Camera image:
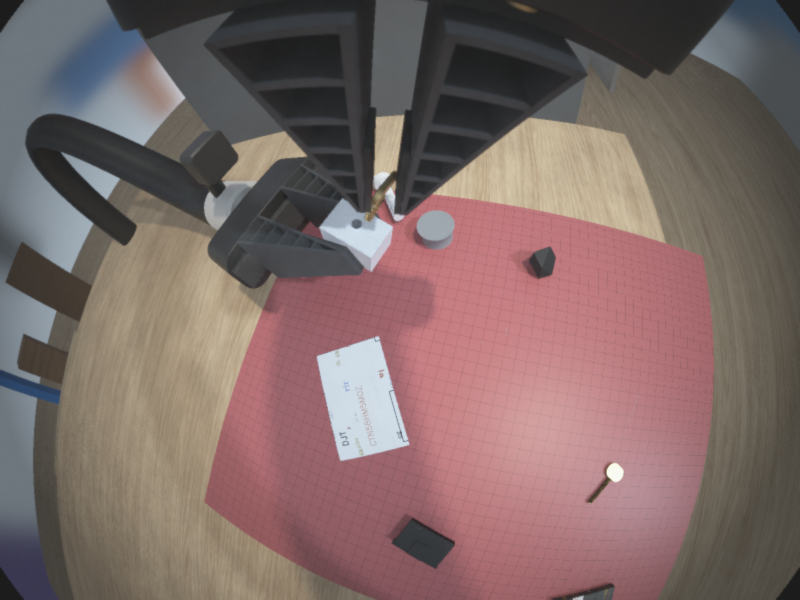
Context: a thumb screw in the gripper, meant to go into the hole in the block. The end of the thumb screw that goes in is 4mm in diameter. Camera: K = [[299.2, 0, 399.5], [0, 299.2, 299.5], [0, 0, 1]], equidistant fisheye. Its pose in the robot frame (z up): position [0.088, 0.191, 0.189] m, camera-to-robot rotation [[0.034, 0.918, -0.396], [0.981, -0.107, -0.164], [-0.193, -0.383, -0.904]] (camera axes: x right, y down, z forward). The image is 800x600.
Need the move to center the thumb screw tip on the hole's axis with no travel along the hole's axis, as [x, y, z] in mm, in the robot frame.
[1.9, -5.2, 1.1]
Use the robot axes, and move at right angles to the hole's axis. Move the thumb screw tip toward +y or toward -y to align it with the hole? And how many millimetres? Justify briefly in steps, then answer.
Move to the right ≈ -5.5 mm, along [-0.08, 0.96, -0.26]
Move further from the camera ≈ -1.5 mm, along [-0.98, -0.03, 0.20]
y: -5.5 × 0.96 + -1.5 × -0.03 = -5.2 mm
Final answer: 5.2 mm -y
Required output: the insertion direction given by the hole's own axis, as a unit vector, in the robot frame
[-0.19, -0.27, -0.94]
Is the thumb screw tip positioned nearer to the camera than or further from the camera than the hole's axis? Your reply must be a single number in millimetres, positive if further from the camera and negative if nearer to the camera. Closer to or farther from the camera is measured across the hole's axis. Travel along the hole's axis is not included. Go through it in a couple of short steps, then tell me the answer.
Leading end at [368, 218], hole at [356, 223]
Gap along the axis ≈ 2.2 mm
Pushed straight in, it lands at [368, 220]
Its miss has a component of 2.8 px further from the camera
Scale that way ≈ 1.93 px/mm
Offset = 2.8 / 1.93 = 1.5 mm
Final answer: 1.5
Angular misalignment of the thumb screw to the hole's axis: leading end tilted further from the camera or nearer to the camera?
further
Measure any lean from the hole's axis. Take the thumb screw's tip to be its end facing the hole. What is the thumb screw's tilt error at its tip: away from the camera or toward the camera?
The tip is off by 7° away from the camera.
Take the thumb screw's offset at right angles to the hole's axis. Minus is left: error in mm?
5.5 mm
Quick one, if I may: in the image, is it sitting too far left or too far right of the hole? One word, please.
right
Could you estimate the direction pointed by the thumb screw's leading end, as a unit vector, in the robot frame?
[-0.28, -0.46, -0.85]
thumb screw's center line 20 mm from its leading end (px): [378, 199]
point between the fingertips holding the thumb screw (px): [383, 193]
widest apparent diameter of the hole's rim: 11 px
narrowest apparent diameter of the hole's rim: 10 px
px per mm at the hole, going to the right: 2.2
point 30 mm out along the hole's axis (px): [353, 187]
